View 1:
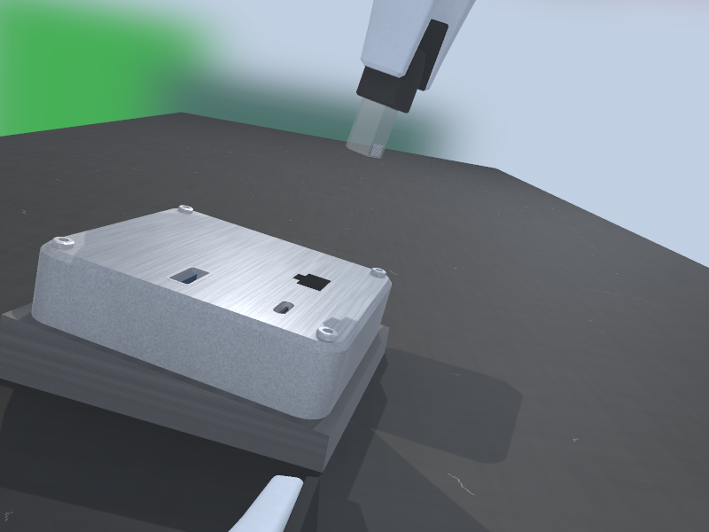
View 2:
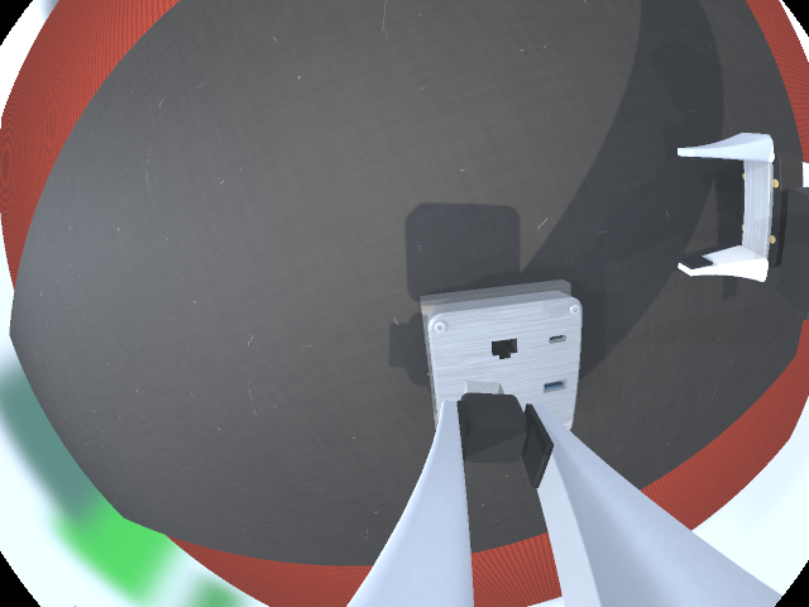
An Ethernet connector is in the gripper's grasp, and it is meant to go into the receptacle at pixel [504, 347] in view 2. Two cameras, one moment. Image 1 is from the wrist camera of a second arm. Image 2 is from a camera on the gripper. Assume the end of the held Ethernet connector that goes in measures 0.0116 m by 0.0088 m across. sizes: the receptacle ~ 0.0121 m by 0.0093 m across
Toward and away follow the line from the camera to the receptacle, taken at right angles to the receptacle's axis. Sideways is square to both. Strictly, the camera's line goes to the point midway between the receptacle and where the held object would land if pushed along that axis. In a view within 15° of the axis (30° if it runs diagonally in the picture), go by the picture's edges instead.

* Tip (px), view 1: (364, 153)
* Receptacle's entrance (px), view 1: (314, 282)
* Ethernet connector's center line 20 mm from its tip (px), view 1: (388, 87)
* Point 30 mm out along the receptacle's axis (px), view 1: (341, 180)
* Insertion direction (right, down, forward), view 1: [-0.26, 0.93, 0.27]
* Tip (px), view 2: (481, 390)
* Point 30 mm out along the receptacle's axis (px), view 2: (523, 376)
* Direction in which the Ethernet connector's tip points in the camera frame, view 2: [0.12, -0.14, 0.98]
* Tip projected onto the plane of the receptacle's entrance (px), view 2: (467, 349)
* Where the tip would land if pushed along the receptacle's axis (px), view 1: (333, 270)
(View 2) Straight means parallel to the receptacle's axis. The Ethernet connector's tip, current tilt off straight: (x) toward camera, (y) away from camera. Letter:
y
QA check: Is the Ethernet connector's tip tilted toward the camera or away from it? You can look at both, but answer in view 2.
The tip is tilted 4.9° away from the camera.
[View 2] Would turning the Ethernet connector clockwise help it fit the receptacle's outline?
No.
